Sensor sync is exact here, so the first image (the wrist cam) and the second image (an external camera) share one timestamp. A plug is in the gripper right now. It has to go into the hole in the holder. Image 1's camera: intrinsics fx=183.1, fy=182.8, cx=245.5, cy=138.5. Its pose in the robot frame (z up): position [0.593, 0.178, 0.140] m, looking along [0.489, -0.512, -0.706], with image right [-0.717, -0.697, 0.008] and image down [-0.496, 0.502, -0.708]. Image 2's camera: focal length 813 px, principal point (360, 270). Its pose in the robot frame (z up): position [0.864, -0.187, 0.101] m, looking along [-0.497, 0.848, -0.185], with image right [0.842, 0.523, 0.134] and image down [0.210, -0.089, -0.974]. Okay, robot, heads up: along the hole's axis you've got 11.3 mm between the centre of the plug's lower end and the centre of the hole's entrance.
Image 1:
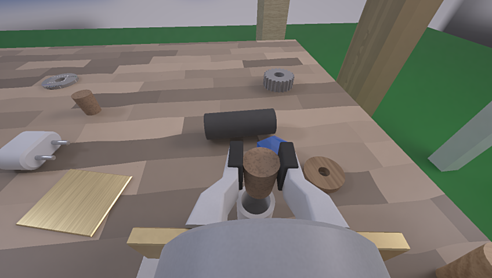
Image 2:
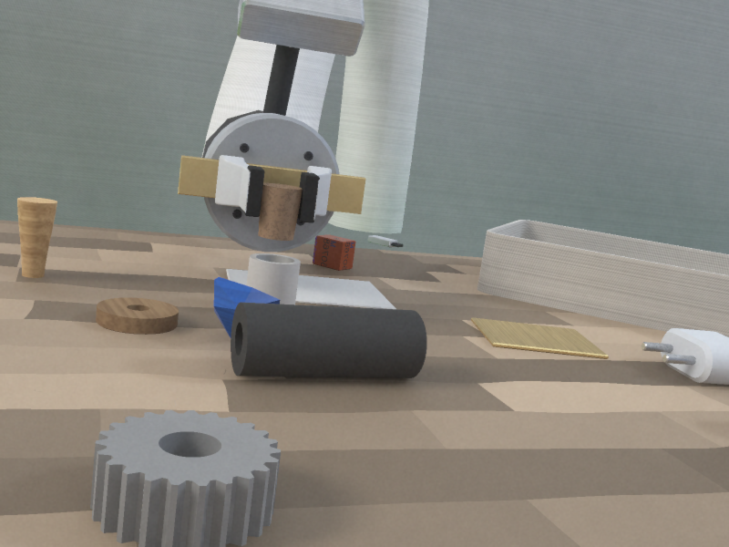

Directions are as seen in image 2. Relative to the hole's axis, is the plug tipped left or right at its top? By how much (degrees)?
0 deg

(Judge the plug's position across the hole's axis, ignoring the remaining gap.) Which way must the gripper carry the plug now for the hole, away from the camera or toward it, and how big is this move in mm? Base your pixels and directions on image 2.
Away from the camera, 3.6 mm.

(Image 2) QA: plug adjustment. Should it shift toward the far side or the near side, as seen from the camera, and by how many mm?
Far side, 3.6 mm
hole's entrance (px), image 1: (255, 199)
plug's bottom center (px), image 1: (258, 186)
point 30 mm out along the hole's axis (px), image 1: (258, 173)
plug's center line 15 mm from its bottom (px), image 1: (260, 172)
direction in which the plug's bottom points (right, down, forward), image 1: [-0.01, 0.71, 0.71]
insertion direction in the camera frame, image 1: [-0.01, 0.71, 0.71]
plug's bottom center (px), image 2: (275, 237)
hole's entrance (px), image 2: (275, 258)
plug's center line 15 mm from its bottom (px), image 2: (279, 206)
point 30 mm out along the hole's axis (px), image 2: (282, 198)
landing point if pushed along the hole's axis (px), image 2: (273, 259)
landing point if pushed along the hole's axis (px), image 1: (257, 195)
